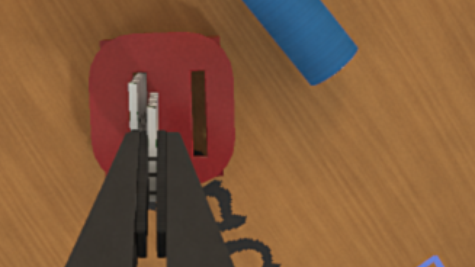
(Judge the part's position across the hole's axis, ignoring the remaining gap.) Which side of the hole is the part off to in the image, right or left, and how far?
Left, 12.9 mm

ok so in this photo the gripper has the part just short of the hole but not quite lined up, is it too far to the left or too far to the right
too far to the left

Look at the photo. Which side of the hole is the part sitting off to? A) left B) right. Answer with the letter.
A

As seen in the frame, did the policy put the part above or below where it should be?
Below

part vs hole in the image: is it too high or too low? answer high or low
low

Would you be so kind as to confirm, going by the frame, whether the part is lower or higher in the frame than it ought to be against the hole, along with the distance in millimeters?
Lower, 5.5 mm

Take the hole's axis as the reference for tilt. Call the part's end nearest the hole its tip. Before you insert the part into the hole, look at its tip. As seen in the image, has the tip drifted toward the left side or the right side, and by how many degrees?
The left side, 3 degrees
